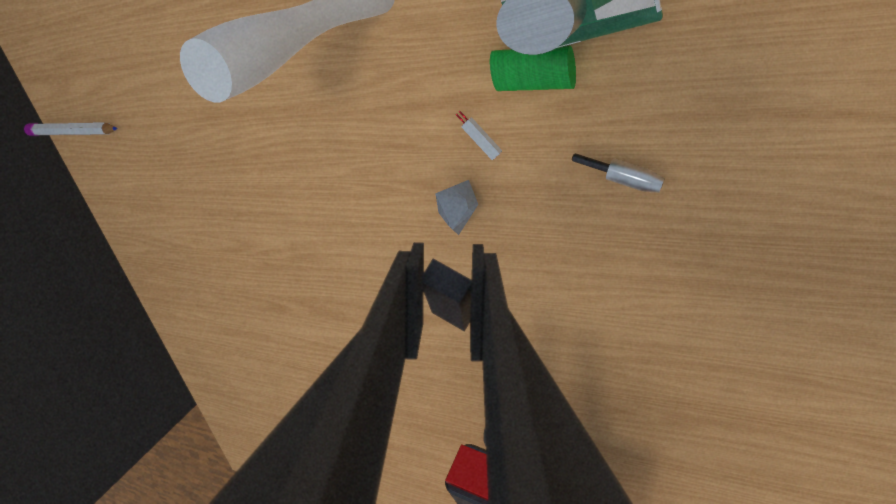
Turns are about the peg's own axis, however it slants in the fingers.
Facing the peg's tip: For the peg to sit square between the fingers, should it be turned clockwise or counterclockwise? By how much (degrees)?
29° clockwise

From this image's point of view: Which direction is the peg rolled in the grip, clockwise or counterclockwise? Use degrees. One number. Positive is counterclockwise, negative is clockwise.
-29

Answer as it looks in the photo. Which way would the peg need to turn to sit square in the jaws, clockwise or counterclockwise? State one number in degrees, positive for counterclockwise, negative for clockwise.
29

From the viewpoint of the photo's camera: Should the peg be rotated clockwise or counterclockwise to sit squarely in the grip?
counterclockwise
